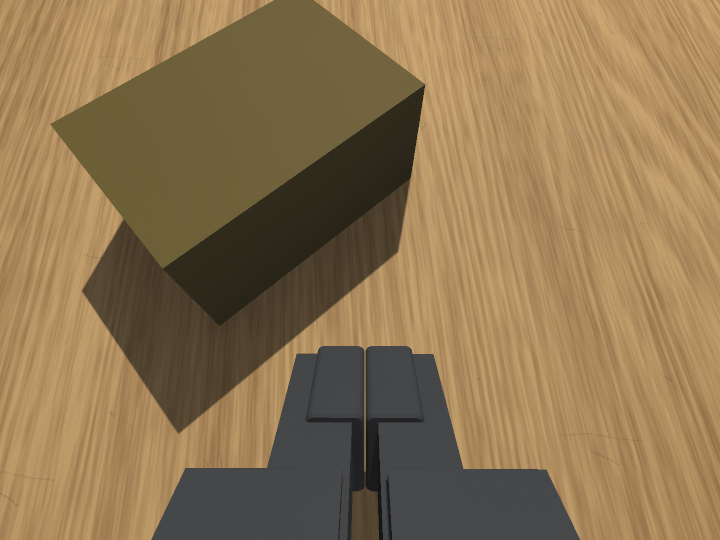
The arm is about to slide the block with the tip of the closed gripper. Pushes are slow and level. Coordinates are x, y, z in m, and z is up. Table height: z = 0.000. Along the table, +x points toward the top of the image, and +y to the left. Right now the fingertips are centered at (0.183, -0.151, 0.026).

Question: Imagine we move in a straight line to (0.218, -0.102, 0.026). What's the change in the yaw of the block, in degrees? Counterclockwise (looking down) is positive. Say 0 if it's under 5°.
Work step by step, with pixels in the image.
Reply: The push goes from (364, 379) to (172, 243).
In the image, it goes mostly left.
The center of mass is at (258, 155). Projected to the push's height, it's at (254, 141).
The push's line passes below the center of mass.
Pushing left, below the center of mass, turns it clockwise.
Answer: -25

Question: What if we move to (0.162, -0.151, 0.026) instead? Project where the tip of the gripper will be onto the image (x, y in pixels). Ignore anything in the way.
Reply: (365, 483)

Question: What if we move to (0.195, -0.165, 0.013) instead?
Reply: (417, 342)
